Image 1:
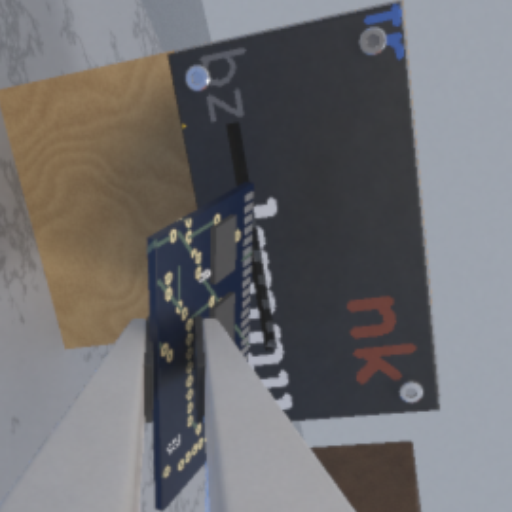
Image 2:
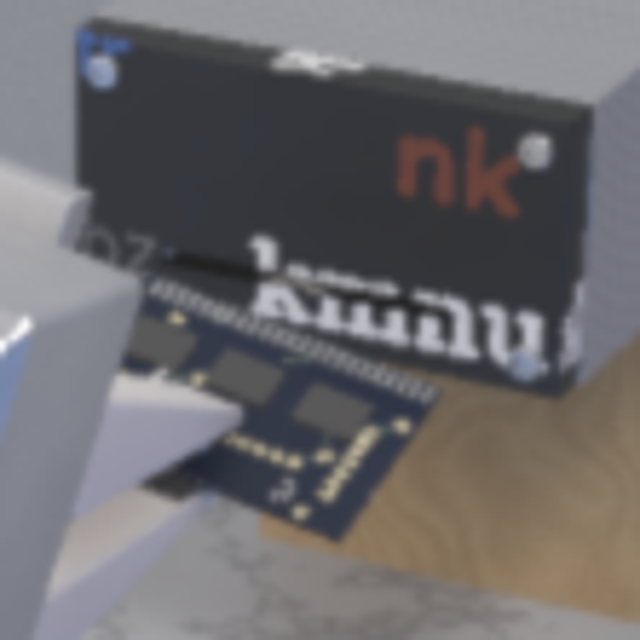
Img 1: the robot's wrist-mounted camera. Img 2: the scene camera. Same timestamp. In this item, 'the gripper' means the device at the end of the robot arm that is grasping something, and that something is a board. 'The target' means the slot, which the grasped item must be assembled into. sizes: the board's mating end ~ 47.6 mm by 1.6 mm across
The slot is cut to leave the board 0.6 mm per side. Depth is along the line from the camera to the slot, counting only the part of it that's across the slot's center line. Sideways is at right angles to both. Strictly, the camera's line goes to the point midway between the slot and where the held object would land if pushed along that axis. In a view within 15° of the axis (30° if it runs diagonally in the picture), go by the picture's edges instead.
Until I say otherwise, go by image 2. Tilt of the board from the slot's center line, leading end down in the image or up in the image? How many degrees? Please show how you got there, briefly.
Leading end at (295, 335)
30 mm back along its center line: (207, 453)
If it were straight, that would be at (204, 409)
The difference has a component of 37.0 px down in the image
At about 7.09 px/mm, that's 37.0 / 7.09 = 5.2 mm
Its rear end leans asin(5.2 / 30) = 10° that way, so its leading end points up in the image
Answer: Up, 10 degrees

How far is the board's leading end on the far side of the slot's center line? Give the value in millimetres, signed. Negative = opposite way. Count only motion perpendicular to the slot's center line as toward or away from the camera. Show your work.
Image 2: leading end at (295, 335), slot at (303, 284)
Image 1: leading end at (246, 306), slot at (252, 242)
Let g be the gap along the axis, d the offset away from image 2's camera, and s the offset downward in image 2
s ≈ 5.2 mm
In image 2 it looks 5.4 mm out along the axis: 0.54 g + 0.84 d - 0.01 s = 5.4
In image 1 it looks 5.4 mm across the axis (right is positive): -1.0 d - 0.08 s = 5.4
Solving: g = 19.1 mm, d = -5.8 mm
Answer: -5.8

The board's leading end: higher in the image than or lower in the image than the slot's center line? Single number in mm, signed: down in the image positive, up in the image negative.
+5.2

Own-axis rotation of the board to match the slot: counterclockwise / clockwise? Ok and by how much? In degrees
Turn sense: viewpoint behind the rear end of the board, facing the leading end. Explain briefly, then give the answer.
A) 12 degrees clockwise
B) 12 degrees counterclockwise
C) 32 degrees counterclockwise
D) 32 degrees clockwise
Across its leading end, its midline runs from (153, 279) to (440, 391)
Matched to the slot, that would run from (154, 306) to (441, 364)
So it's rolled about 12° clockwise
Answer: B

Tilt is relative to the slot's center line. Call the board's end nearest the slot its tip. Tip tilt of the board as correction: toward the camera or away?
As correction, the tip should be tilted 10° away from the camera.

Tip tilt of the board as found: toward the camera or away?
As found, the tip is tilted 10° toward the camera.

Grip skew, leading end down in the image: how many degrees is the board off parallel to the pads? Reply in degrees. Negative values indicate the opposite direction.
-27
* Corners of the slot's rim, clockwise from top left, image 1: (225, 124), (239, 121), (277, 349), (265, 350)
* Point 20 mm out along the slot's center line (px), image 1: (236, 268)
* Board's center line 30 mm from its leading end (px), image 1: (174, 369)
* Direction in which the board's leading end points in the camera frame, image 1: [0.46, -0.40, 0.79]
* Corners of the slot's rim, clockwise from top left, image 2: (160, 247), (450, 305), (449, 322), (160, 263)
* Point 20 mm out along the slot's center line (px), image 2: (245, 330)
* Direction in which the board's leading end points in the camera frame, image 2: [0.41, -0.60, 0.68]
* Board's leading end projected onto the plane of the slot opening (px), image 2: (349, 291)
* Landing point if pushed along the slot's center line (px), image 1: (260, 277)

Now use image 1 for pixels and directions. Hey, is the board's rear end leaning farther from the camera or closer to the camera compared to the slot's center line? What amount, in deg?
Farther, 9 degrees
